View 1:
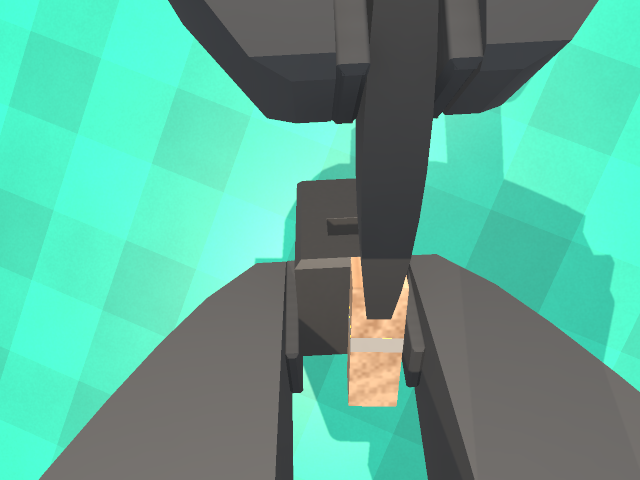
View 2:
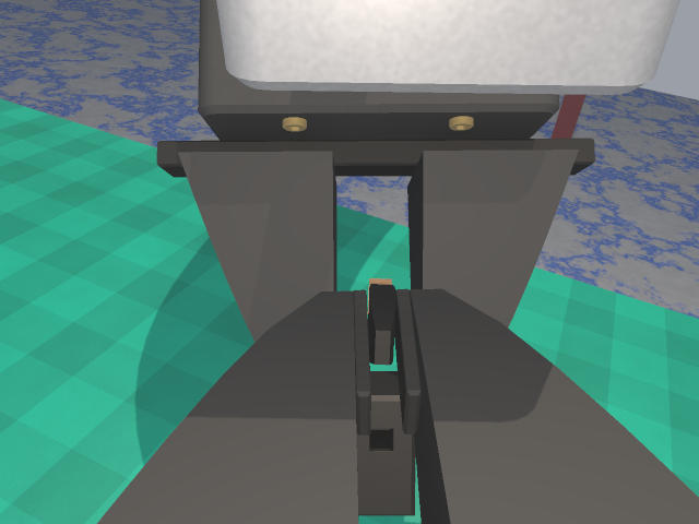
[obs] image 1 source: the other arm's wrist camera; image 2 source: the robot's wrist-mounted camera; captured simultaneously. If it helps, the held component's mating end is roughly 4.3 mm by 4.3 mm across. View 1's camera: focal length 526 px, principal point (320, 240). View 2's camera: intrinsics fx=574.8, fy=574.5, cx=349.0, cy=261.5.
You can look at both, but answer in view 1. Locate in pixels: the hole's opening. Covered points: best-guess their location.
(344, 226)

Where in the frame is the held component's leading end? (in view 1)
(370, 389)

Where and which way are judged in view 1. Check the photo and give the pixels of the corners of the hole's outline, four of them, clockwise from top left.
(326, 218), (359, 217), (362, 233), (328, 235)

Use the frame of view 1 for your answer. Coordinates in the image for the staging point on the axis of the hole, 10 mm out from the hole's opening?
(342, 160)

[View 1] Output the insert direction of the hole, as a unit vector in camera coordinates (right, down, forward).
[0.04, 0.86, 0.51]

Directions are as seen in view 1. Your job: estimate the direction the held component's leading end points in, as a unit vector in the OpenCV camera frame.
[0.00, 0.86, 0.51]

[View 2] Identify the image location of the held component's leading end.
(379, 289)

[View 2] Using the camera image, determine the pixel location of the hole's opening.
(381, 439)

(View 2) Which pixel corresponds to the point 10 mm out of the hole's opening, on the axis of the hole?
(384, 463)

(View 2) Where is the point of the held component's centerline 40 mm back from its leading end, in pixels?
(382, 346)

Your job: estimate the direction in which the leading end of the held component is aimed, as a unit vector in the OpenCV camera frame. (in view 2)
[0.04, -0.13, 0.99]

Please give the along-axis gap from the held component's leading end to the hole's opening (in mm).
0.4 mm

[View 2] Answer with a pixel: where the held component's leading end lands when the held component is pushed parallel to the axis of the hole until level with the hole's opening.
(379, 288)

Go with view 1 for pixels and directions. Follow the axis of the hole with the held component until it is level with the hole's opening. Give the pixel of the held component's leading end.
(370, 392)

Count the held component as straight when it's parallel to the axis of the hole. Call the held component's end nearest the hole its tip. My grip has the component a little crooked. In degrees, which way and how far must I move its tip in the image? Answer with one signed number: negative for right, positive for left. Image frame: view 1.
-2°

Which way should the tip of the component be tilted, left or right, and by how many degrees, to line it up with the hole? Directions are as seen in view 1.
Right, 2 degrees

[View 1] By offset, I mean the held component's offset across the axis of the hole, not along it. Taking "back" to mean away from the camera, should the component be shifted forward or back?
back

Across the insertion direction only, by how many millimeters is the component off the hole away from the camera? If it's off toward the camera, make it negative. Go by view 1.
-31.2 mm
